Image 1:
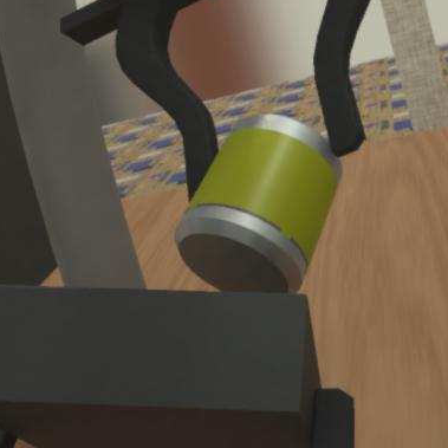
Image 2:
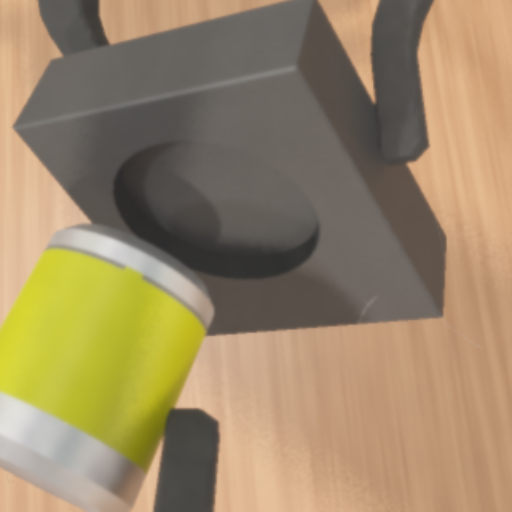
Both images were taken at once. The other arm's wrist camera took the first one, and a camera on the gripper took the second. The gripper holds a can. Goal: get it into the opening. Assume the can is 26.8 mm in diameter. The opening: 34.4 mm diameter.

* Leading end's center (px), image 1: x=232, y=269
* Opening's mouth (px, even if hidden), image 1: x=187, y=340
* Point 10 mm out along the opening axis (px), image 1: x=197, y=286
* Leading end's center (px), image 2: x=138, y=263
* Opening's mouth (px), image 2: x=214, y=214
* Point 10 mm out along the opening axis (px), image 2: x=198, y=269
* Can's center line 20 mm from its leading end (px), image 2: x=71, y=400
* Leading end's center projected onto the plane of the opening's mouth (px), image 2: x=161, y=201
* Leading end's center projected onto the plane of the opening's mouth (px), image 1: x=223, y=333

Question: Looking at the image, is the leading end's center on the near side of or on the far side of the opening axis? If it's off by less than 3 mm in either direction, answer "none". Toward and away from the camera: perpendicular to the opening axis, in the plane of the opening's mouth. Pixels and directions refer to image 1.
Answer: Near side

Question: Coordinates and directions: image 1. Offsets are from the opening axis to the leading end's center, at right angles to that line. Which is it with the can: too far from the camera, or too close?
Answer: Too close to the camera, 6.5 mm.

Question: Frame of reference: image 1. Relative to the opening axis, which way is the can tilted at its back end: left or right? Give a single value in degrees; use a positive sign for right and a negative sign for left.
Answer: 16

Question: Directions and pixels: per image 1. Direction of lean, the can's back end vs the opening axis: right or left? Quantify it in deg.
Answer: 16 deg right

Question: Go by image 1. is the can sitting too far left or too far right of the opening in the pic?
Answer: too far right

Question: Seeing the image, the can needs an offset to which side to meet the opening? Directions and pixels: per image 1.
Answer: The left

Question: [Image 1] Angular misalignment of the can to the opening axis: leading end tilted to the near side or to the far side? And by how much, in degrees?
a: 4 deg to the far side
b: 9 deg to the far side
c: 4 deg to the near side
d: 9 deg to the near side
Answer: c

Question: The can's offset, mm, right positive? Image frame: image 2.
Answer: -8.9 mm

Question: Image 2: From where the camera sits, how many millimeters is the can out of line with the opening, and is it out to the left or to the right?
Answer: 8.9 mm, to the left
